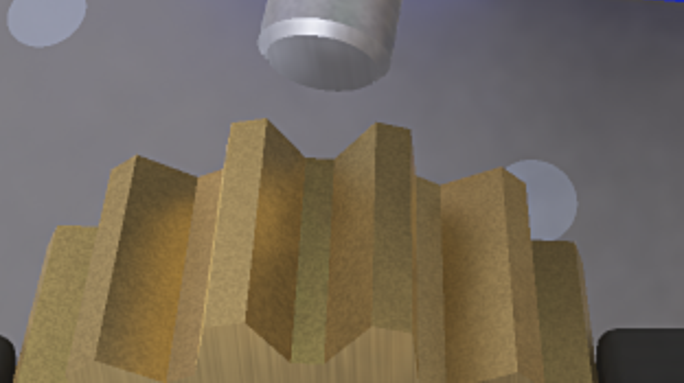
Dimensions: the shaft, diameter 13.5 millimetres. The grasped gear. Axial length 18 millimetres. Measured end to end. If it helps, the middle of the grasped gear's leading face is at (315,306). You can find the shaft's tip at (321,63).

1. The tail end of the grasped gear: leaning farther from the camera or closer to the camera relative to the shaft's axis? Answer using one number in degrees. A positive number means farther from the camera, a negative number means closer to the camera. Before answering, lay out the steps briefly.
If it were straight, the grasped gear would be seen about 72° from end-on
It's seen about 54° from end-on
Its tail end leans 72 - 54 = 18° closer to the camera, so its leading end points farther from the camera
So: -18
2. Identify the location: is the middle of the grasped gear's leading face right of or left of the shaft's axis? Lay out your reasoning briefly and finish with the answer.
Leading end at (315,306), shaft at (321,63)
Gap along the axis ≈ 23.7 mm
Pushed straight on, it lands at (361,65)
Its miss has a component of 39.3 px right
Scale that way ≈ 10.09 px/mm
Offset = 39.3 / 10.09 = 3.9 mm
So: right
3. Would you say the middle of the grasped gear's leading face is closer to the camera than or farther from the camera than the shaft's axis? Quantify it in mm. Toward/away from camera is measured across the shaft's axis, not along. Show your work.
Leading end at (315,306), shaft at (321,63)
Gap along the axis ≈ 23.7 mm
Pushed straight on, it lands at (361,65)
Its miss has a component of 6.0 px closer to the camera
Scale that way ≈ 4.75 px/mm
Offset = 6.0 / 4.75 = 1.3 mm
So: 1.3 mm closer
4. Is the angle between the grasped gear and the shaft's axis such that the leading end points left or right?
left
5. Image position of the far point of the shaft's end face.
(317,89)
